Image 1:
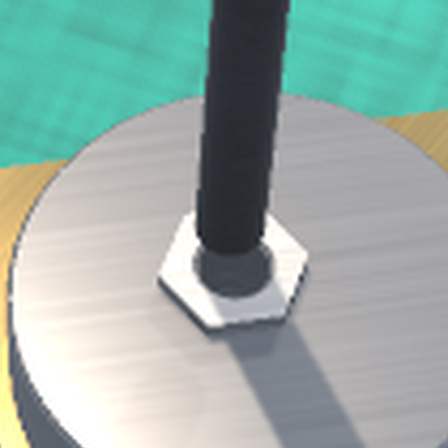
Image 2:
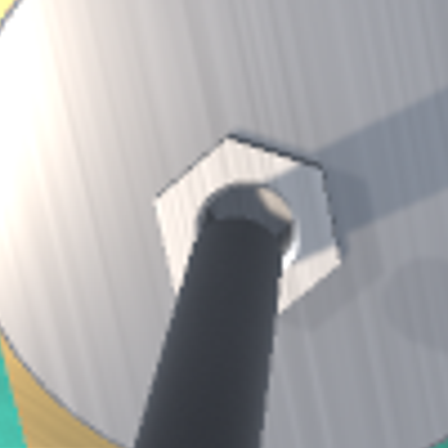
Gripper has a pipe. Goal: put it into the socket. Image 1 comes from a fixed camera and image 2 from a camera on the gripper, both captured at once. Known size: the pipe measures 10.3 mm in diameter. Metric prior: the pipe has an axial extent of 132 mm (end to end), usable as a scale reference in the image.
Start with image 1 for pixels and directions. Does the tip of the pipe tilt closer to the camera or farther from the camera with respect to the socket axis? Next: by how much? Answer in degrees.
0°
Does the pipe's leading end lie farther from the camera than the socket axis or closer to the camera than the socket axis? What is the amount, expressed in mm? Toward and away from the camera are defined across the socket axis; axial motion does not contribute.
0.8 mm farther
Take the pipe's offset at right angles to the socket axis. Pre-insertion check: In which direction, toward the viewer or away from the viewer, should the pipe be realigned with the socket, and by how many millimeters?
Toward the viewer, 0.8 mm
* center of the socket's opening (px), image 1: [234, 264]
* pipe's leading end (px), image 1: [230, 226]
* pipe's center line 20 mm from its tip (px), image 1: [237, 146]
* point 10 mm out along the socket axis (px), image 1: [236, 226]
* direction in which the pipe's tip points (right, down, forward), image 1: [-0.07, 0.60, 0.80]
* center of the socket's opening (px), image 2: [247, 232]
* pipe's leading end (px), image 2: [236, 261]
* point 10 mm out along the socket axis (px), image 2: [242, 257]
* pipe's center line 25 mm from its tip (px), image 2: [221, 331]
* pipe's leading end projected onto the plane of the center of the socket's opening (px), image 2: [240, 240]
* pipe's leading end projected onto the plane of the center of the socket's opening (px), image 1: [227, 259]
